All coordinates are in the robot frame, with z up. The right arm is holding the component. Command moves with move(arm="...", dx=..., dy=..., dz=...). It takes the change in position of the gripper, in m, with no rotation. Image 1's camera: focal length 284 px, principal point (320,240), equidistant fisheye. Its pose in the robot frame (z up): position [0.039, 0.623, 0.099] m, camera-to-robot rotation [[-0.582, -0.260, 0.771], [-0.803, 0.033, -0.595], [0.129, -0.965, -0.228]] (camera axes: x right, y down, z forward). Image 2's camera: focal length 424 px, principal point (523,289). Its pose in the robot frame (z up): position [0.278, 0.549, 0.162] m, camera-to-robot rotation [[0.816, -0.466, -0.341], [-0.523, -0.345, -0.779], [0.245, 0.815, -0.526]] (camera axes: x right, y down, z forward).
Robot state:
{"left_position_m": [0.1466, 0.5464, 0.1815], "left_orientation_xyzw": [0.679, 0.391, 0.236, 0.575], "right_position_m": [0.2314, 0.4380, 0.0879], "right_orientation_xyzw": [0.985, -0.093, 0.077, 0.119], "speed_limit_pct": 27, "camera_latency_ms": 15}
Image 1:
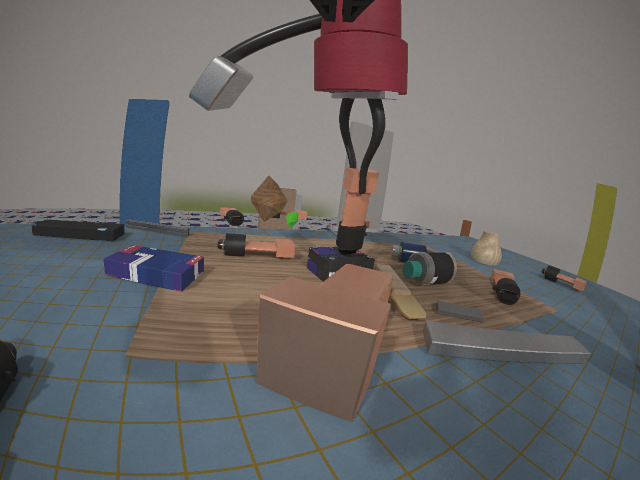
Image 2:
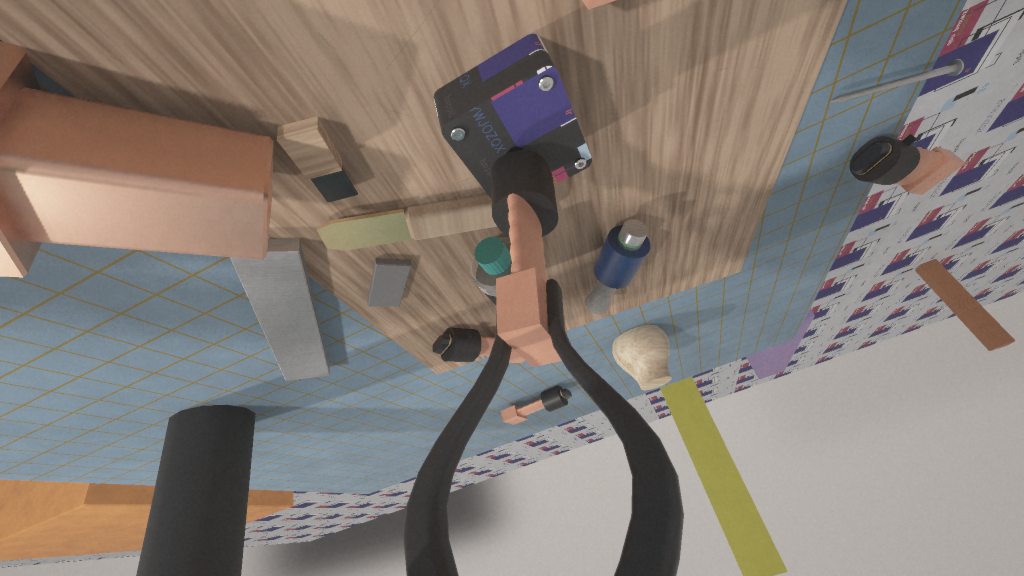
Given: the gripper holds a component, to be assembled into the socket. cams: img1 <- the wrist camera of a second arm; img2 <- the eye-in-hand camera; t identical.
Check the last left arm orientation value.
[0.679, 0.391, 0.236, 0.575]
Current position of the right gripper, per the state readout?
[0.2314, 0.4380, 0.0879]
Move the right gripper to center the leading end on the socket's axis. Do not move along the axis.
move(arm="right", dx=-0.0032, dy=-0.0051, dz=0.0000)
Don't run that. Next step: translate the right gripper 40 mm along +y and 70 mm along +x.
move(arm="right", dx=0.0700, dy=0.0400, dz=0.0000)
